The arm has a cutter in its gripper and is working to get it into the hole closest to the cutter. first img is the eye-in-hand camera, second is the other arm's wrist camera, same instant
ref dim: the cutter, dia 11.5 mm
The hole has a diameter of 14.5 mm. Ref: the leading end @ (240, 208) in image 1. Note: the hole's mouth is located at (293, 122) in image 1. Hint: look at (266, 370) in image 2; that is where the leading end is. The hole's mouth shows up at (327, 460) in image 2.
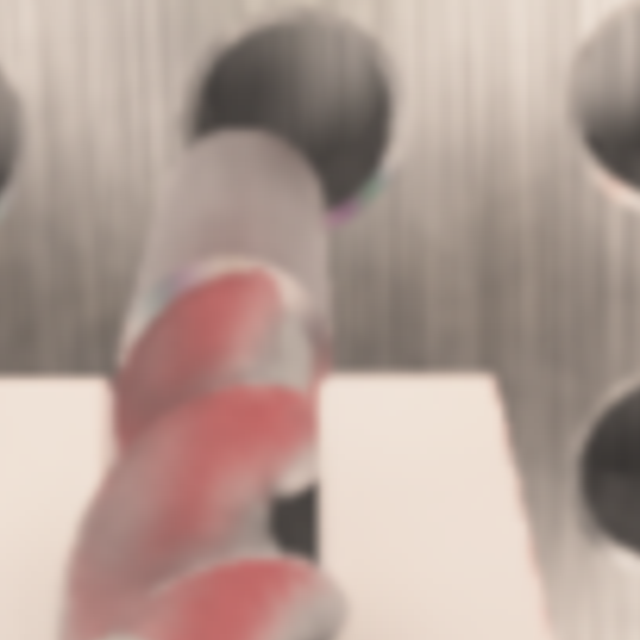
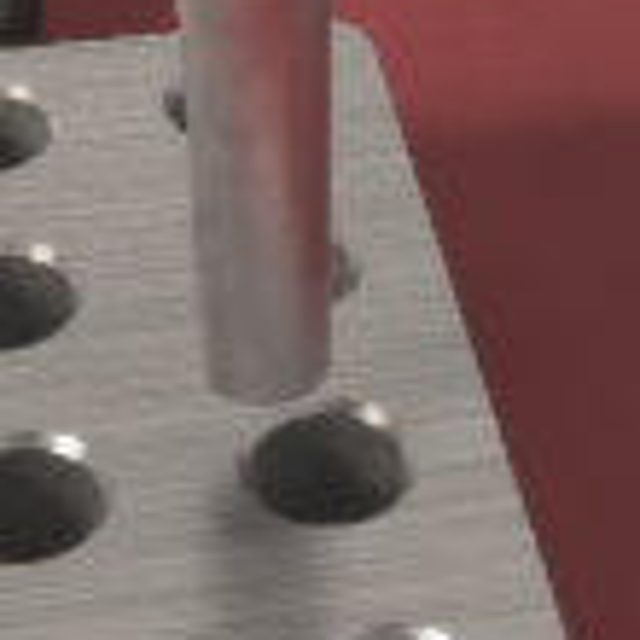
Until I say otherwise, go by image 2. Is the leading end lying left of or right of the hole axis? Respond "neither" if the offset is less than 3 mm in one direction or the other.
Left
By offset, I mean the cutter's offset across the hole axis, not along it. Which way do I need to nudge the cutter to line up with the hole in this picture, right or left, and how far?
Right, 5.5 mm
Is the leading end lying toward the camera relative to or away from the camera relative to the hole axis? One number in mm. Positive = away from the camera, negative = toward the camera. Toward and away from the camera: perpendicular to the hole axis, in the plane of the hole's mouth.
3.1
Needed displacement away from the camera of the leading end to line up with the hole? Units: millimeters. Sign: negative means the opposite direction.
-3.1
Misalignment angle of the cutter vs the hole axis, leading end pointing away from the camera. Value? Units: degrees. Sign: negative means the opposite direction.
0
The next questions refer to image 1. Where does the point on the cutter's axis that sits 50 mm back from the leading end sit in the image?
(227, 352)
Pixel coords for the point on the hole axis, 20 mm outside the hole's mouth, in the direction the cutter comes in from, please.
(293, 158)
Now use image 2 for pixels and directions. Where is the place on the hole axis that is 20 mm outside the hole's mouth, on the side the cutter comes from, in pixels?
(330, 290)
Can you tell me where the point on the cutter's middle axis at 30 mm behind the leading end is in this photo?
(257, 88)
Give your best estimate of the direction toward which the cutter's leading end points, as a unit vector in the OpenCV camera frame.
[0.03, 0.68, 0.73]
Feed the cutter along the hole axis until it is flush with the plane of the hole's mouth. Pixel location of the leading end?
(267, 436)
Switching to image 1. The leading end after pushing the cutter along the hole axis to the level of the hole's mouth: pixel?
(242, 192)
